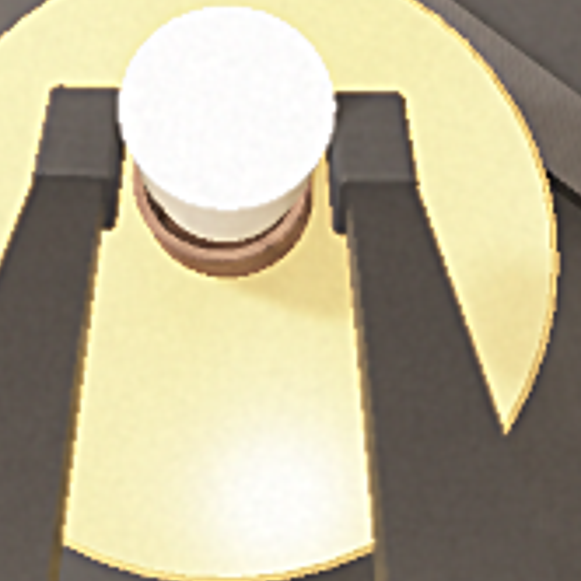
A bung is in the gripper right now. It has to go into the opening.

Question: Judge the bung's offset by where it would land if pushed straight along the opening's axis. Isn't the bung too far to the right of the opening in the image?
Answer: Yes

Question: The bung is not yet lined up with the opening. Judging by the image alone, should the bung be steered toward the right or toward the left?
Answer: Toward the left

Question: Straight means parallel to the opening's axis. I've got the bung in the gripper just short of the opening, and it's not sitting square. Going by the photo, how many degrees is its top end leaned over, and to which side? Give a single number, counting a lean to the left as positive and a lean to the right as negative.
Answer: -5°

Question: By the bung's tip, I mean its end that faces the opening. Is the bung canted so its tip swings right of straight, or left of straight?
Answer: Left

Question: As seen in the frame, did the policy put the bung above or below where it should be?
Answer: Below
